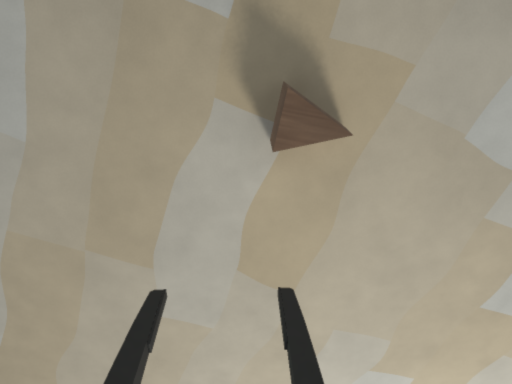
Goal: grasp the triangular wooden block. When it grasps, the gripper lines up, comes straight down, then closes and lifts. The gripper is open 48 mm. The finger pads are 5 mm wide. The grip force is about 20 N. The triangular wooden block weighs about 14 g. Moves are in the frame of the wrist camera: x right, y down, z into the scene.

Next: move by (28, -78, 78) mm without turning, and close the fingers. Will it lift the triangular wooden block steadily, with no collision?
No.

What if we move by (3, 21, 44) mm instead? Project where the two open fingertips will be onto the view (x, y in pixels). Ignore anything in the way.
(193, 306) and (278, 305)

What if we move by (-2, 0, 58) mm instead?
(189, 263) and (268, 262)

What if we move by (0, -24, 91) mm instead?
(201, 219) and (269, 218)

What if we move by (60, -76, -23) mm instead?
(316, 103) and (446, 103)

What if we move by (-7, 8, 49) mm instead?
(177, 280) and (260, 279)

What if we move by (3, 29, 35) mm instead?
(190, 326) and (279, 325)

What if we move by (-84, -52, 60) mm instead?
(56, 178) and (135, 178)

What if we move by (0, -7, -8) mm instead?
(161, 281) and (278, 279)
